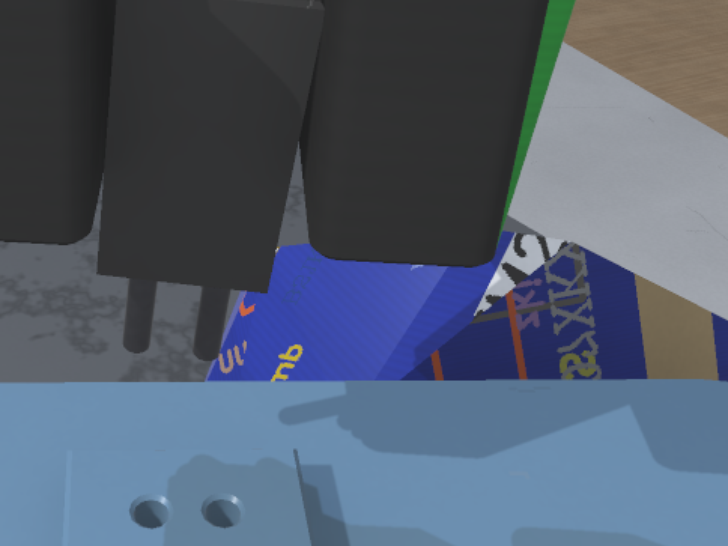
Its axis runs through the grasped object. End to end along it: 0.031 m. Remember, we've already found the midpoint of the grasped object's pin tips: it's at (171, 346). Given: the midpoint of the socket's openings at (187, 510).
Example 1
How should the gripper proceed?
Swing the grasped object's top 4° left and 7° to the far side, pivoting on its leading end. Roll it 6° counterclockwise, as seen from its top. Move the grasped object 1.7 mm right and 7.0 mm to the near side. Then slide it straight in.
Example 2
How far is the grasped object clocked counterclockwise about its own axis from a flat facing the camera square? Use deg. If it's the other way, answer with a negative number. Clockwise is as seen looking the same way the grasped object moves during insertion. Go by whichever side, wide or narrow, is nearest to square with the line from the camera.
2
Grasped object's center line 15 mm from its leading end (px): (193, 187)
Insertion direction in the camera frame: [-0.02, 0.87, 0.49]
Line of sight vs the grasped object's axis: 42°
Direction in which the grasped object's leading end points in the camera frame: [-0.08, 0.79, 0.60]
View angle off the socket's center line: 42°
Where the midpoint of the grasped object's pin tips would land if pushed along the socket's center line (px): (167, 436)
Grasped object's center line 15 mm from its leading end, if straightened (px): (177, 169)
